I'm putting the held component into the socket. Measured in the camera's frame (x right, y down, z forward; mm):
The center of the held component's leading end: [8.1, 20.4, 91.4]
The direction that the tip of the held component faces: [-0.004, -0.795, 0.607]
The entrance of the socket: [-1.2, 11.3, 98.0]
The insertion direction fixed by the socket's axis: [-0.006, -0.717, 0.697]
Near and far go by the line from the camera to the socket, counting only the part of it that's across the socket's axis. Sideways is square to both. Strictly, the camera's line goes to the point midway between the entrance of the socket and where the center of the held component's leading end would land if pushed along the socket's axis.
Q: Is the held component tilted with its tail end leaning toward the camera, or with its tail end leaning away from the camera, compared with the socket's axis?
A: away

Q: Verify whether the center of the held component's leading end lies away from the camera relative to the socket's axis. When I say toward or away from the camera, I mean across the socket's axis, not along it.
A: yes

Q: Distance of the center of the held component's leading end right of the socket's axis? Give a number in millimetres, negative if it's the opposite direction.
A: +9.2

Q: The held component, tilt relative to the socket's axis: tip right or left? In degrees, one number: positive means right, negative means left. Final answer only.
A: +0.4
